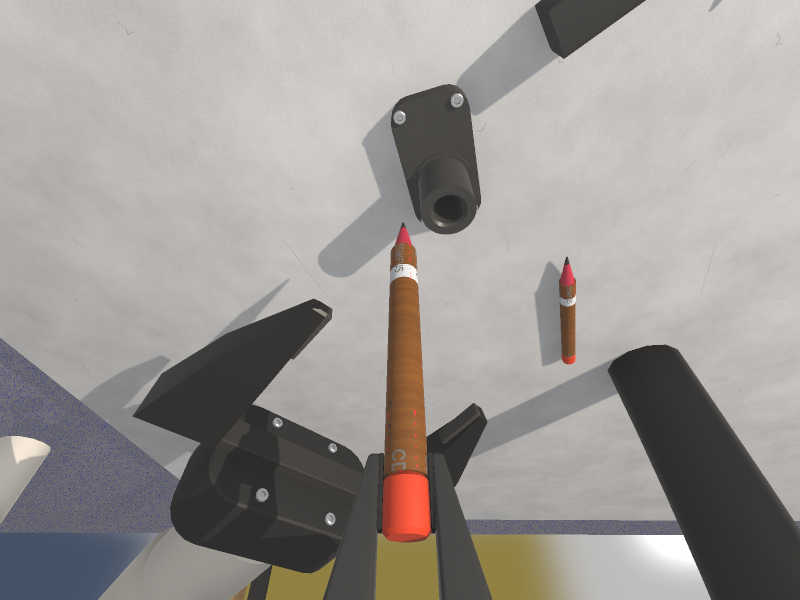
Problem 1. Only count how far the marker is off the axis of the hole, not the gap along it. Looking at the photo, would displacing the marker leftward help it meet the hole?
No
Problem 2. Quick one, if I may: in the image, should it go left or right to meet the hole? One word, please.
right
